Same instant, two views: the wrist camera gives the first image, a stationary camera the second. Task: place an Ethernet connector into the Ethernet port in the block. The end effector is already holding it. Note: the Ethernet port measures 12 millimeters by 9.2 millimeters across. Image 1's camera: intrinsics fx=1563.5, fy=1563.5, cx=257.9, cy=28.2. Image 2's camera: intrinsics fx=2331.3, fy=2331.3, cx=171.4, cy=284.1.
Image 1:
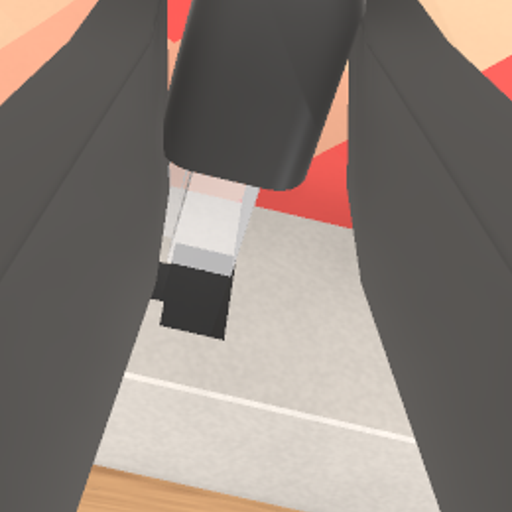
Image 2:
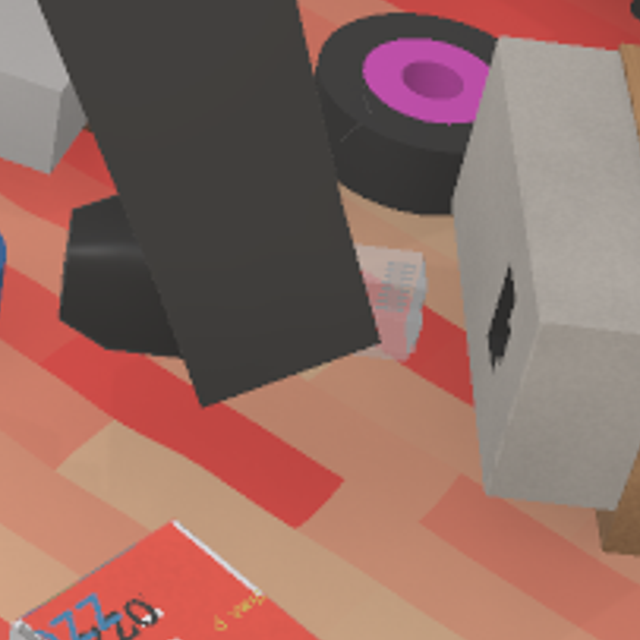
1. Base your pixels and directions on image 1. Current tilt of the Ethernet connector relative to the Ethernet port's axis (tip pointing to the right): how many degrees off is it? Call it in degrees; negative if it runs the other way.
0
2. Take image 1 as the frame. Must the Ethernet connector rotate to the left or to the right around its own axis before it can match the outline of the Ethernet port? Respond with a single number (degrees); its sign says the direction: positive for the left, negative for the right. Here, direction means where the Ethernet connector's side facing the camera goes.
0
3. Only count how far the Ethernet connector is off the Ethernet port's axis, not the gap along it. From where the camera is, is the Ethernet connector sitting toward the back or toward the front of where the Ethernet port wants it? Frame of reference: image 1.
front
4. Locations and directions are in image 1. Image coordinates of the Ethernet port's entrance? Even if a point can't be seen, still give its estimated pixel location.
(199, 290)
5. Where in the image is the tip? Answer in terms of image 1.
(205, 229)
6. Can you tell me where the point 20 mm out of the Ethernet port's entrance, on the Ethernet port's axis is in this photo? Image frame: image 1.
(239, 162)
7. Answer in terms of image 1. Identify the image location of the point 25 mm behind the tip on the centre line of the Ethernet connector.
(260, 51)
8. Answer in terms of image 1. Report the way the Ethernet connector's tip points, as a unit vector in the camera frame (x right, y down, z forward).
[-0.23, 0.75, 0.63]
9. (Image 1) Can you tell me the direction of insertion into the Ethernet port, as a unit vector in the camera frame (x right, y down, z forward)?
[-0.23, 0.75, 0.63]
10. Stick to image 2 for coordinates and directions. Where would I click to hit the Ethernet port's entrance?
(501, 318)
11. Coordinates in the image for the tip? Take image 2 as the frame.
(415, 307)
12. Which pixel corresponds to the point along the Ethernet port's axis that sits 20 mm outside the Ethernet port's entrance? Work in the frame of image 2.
(337, 298)
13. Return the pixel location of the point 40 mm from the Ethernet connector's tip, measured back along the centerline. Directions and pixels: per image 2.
(81, 266)
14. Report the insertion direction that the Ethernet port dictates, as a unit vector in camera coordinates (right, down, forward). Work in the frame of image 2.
[0.99, 0.12, 0.08]
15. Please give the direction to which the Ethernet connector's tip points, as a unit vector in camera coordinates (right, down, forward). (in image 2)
[0.99, 0.12, 0.08]
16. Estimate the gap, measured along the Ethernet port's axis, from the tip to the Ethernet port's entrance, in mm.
10.8 mm
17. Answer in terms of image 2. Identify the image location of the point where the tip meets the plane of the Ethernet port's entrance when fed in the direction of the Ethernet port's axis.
(504, 318)
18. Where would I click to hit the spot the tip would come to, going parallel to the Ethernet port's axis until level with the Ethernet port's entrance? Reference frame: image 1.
(185, 295)
